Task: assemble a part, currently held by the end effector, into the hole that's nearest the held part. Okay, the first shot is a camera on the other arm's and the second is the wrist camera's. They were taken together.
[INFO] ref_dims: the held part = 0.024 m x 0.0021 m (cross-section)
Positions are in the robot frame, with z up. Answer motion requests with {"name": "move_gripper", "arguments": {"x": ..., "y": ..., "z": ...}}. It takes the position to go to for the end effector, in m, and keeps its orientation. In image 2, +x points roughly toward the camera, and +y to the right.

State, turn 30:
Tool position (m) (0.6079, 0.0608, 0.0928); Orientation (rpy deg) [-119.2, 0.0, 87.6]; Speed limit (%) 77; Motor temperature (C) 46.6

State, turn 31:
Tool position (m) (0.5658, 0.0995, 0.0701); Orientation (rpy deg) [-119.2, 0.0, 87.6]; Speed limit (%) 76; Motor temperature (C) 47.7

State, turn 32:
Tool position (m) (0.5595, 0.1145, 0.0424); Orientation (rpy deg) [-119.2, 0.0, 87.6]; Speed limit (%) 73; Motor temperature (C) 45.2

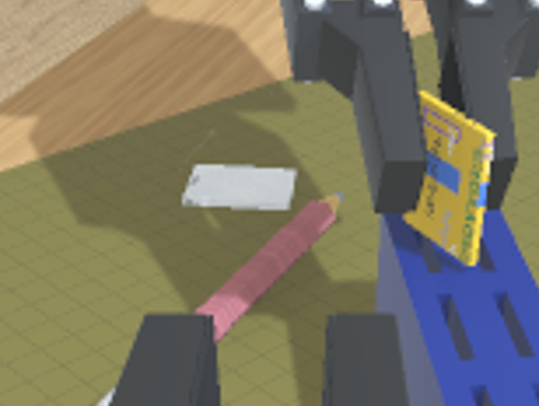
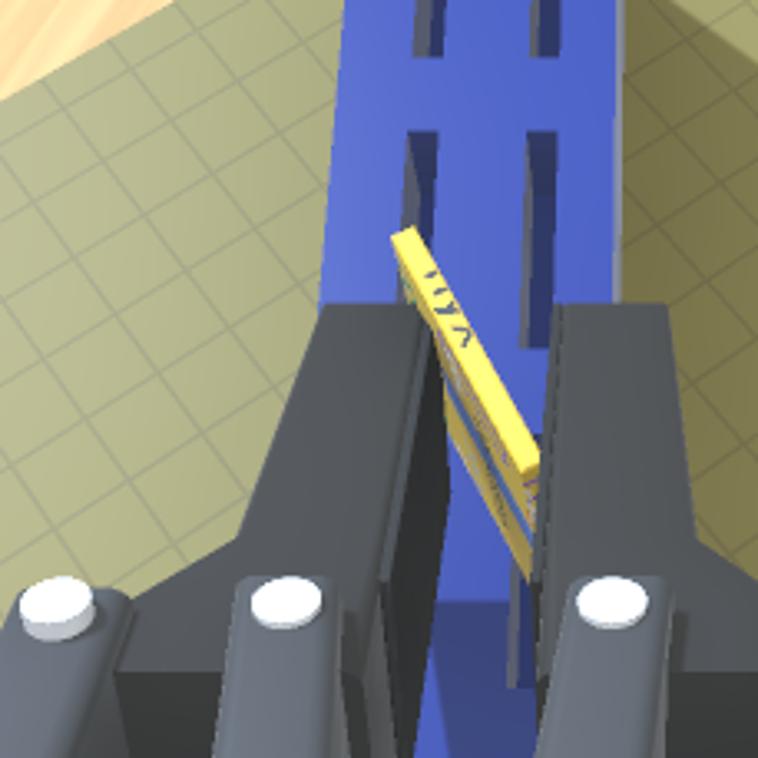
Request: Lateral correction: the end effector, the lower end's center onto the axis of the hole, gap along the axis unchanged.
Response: {"name": "move_gripper", "arguments": {"x": 0.5629, "y": 0.1166, "z": 0.0424}}
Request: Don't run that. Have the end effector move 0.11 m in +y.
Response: {"name": "move_gripper", "arguments": {"x": 0.5595, "y": 0.2245, "z": 0.0424}}
